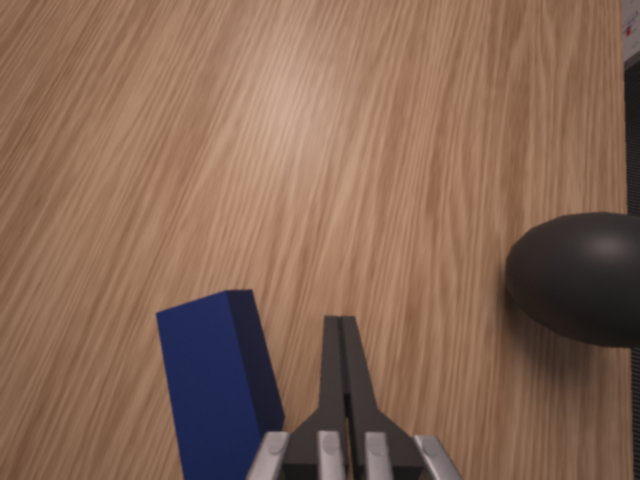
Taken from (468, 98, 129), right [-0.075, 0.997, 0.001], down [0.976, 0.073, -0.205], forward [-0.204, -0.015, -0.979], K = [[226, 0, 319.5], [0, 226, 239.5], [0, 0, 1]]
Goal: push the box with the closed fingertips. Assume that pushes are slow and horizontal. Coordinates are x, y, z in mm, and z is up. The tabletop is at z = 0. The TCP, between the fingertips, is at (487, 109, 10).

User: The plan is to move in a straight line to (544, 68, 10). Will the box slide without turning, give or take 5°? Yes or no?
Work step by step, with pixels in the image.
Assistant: The push goes from (338, 326) to (240, 454).
In the image, it goes mostly down.
The center of mass is at (228, 371). Projected to the push's height, it's at (235, 364).
The push's line passes right of the center of mass.
Pushing down, right of the center of mass, turns it clockwise.
Answer: No

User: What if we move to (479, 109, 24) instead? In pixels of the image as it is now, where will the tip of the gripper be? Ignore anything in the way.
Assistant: (342, 315)

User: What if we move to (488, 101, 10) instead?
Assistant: (321, 329)
